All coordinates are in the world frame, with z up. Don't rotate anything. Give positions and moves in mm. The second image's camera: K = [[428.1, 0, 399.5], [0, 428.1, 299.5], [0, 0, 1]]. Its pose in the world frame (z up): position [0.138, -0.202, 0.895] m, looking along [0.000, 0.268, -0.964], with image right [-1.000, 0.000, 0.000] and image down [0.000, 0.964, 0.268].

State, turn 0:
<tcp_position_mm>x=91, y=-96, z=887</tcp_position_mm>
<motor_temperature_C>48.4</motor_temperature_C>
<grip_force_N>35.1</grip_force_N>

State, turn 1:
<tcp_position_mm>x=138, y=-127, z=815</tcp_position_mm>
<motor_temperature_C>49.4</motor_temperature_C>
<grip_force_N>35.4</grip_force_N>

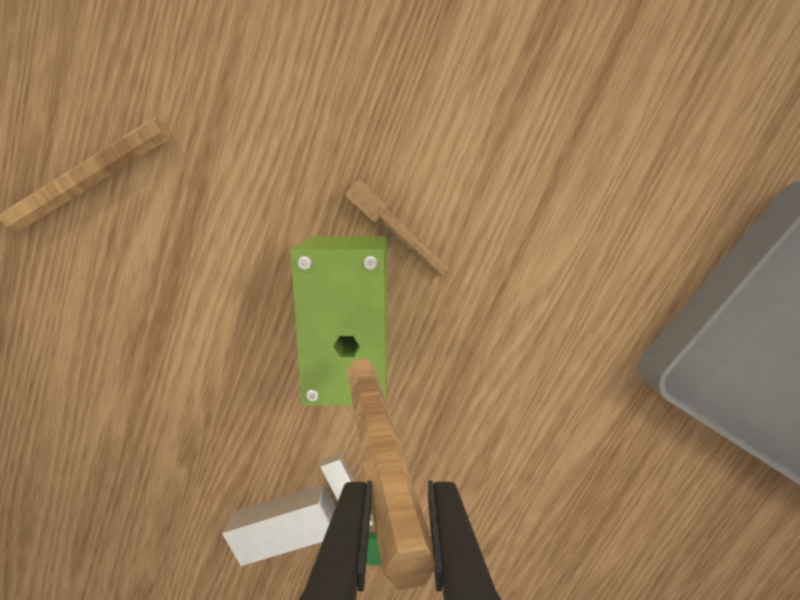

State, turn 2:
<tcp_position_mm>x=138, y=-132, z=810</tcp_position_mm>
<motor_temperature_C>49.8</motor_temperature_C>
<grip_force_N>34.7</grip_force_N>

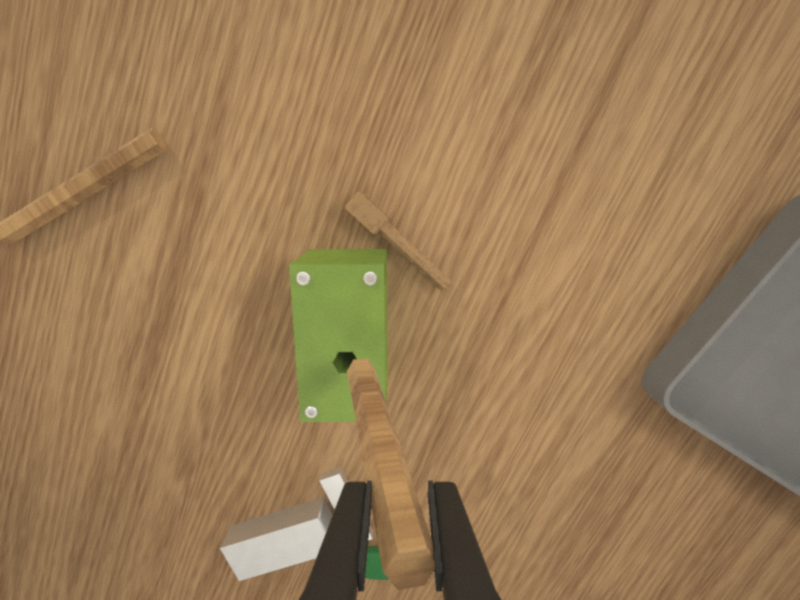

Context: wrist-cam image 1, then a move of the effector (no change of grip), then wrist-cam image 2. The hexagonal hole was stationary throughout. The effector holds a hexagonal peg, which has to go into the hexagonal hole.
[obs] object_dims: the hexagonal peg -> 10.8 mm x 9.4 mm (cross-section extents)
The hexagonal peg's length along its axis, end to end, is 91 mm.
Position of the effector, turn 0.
x=91, y=-96, z=887
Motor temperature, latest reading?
49.8 C
